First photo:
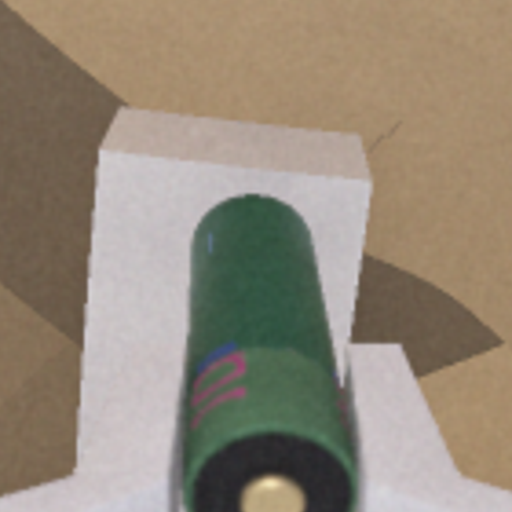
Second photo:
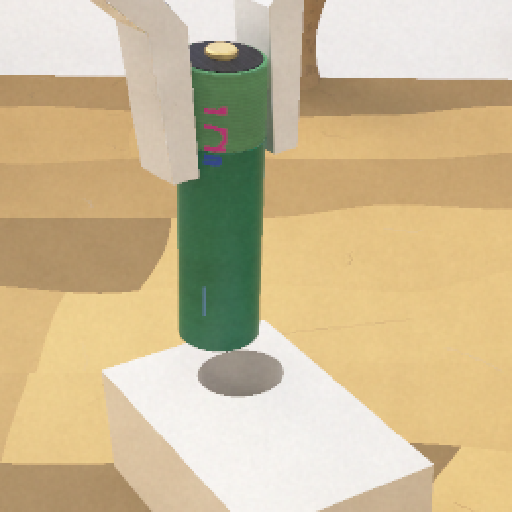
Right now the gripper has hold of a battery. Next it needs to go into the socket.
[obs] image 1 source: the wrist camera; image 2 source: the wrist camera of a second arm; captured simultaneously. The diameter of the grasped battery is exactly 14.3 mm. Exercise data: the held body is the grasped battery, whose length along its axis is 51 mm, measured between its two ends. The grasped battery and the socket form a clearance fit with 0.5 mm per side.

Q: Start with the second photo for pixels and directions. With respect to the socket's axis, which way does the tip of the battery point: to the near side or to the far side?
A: Far side
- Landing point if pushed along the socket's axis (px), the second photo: [220, 359]
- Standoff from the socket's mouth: 6 mm
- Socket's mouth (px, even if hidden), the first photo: [254, 278]
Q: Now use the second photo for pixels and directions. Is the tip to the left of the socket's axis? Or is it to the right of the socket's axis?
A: Left
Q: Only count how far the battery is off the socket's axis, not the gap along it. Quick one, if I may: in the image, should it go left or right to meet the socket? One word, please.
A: right
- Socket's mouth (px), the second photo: [241, 373]
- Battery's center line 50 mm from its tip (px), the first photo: [272, 498]
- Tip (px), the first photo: [252, 248]
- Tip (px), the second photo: [218, 331]
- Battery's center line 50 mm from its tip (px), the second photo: [221, 55]
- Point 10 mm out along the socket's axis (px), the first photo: [253, 310]
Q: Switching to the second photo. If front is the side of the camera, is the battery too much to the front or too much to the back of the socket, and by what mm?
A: Too much to the back, 5 mm.
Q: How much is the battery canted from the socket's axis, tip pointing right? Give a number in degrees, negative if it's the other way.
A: -4
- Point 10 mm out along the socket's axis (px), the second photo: [238, 324]
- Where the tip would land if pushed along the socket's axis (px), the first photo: [252, 232]
